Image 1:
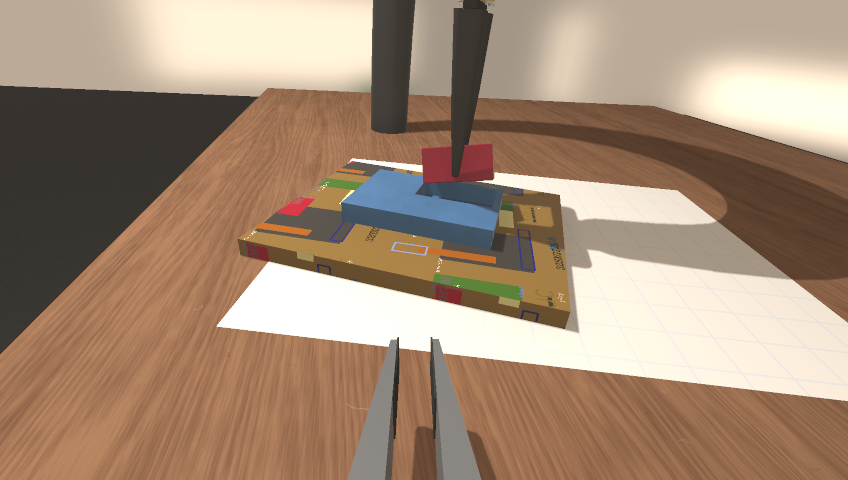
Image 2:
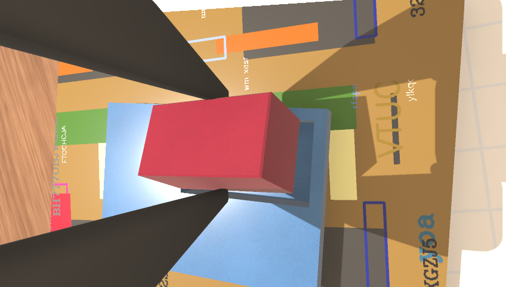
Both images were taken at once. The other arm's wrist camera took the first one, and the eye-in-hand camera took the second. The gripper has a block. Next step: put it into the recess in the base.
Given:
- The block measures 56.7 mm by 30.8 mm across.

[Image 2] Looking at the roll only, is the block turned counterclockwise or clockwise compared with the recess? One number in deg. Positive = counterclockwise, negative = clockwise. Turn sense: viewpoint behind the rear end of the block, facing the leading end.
3

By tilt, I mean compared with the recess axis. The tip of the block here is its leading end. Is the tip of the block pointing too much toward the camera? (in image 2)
Yes

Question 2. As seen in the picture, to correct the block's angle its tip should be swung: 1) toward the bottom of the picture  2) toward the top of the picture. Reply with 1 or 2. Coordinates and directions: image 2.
2

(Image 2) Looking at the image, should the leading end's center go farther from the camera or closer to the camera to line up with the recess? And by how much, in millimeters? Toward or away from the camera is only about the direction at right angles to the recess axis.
0.9 mm farther

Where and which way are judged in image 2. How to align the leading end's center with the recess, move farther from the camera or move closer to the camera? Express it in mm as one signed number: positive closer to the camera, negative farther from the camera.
-0.9

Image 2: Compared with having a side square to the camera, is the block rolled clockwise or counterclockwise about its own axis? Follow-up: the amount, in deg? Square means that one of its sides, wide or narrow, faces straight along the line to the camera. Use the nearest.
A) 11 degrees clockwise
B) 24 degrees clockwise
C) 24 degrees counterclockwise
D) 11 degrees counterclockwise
C
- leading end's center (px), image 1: [459, 181]
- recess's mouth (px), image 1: [457, 192]
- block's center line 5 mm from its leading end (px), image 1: [459, 175]
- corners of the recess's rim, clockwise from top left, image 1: [426, 179], [497, 190], [492, 207], [414, 194]
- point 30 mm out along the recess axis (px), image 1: [461, 158]
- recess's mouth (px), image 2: [243, 158]
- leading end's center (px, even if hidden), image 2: [237, 156]
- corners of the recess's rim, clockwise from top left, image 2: [185, 115], [314, 120], [309, 207], [180, 192]
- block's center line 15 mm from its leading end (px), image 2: [218, 146]
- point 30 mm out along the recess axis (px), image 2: [217, 161]
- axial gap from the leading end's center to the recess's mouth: 9.8 mm
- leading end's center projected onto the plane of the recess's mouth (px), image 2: [244, 156]
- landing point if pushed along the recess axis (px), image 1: [458, 191]

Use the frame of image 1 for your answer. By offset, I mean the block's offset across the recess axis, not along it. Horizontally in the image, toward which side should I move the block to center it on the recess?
The left.

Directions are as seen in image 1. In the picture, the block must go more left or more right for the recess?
More left
